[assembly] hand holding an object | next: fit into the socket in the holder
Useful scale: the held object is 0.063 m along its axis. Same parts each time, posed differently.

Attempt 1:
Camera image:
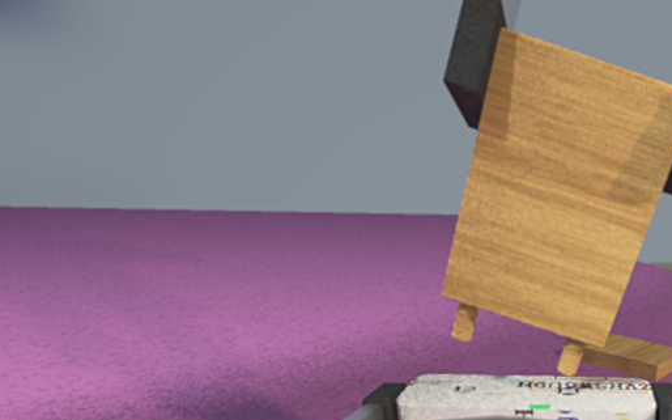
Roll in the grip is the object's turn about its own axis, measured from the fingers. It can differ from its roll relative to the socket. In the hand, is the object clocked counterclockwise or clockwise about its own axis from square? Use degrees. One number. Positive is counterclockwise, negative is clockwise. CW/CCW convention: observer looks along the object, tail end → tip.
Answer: 0
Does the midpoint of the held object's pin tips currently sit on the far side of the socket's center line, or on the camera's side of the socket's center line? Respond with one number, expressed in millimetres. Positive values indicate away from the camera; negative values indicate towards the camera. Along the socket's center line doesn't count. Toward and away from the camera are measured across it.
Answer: -2.0
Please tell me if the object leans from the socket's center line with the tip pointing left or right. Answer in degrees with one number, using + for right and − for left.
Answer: -18

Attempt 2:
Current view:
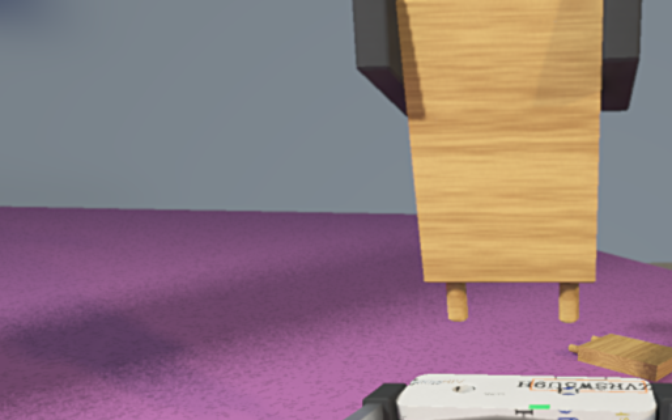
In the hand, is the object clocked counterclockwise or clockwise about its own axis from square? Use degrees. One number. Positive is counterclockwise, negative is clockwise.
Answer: 0
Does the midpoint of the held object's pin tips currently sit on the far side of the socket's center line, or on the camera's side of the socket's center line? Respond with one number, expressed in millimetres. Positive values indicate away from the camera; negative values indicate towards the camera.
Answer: 0.0
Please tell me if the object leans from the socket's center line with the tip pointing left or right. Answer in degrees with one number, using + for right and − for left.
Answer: 0

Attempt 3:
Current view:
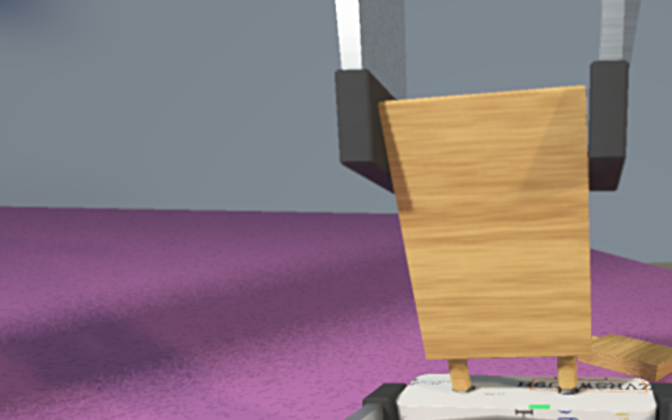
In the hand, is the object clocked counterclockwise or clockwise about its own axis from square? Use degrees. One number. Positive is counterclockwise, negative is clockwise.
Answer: 0
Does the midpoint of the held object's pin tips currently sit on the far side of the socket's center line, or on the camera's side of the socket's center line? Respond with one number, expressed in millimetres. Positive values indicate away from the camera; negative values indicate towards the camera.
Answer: -2.5
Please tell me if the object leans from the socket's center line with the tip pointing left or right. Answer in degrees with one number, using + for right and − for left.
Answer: 3
